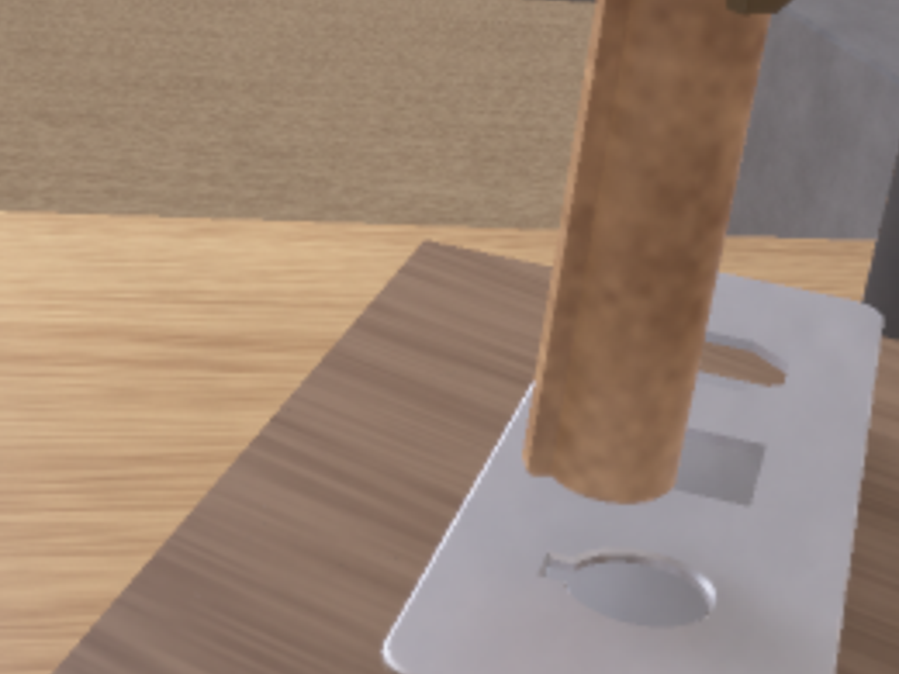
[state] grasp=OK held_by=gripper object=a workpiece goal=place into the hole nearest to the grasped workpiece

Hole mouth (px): (639, 586)
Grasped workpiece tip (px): (608, 476)
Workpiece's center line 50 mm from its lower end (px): (692, 26)
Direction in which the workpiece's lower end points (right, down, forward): [-0.14, 0.88, 0.45]
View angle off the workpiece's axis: 64°
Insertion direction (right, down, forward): [-0.14, 0.88, 0.45]
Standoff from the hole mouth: 7.0 mm
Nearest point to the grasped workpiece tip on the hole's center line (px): (650, 528)
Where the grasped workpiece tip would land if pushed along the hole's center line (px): (598, 531)
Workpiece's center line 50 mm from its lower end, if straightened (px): (692, 26)

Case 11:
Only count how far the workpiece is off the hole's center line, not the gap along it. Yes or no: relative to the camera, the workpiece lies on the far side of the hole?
Yes

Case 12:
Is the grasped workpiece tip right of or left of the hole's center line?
Left

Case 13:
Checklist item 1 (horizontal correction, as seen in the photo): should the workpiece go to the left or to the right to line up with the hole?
Right

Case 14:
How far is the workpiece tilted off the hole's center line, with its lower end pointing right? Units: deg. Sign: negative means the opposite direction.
0

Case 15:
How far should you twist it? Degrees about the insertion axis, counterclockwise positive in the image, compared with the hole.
-21
